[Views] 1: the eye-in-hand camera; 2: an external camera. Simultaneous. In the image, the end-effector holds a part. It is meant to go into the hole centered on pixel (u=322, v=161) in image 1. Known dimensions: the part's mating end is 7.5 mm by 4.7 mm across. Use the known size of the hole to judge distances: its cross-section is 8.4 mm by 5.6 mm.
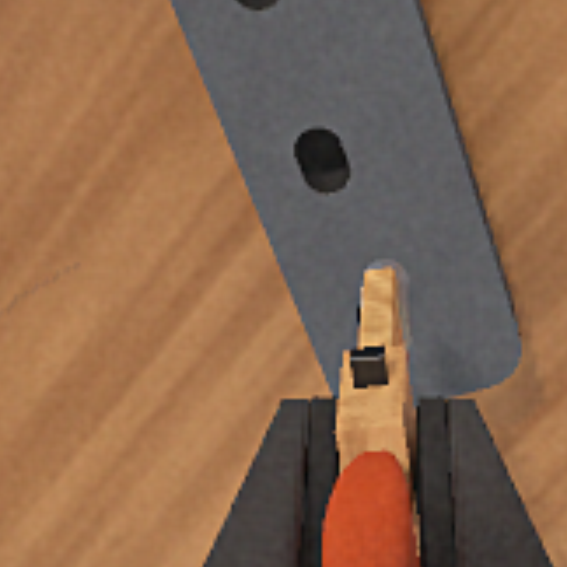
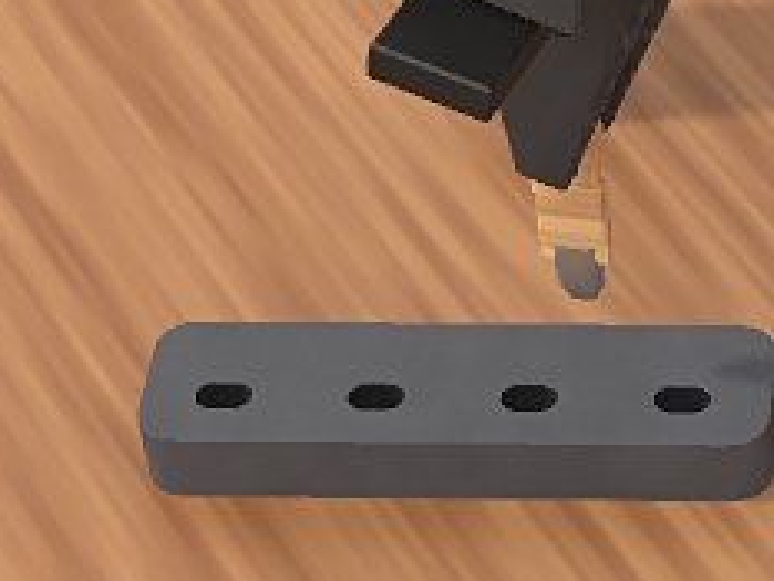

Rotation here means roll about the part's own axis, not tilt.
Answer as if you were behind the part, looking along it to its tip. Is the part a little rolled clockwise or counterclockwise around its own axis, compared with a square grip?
Counterclockwise

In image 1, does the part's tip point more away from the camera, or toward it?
Away

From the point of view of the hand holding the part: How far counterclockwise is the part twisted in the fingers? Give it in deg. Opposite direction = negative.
8.2
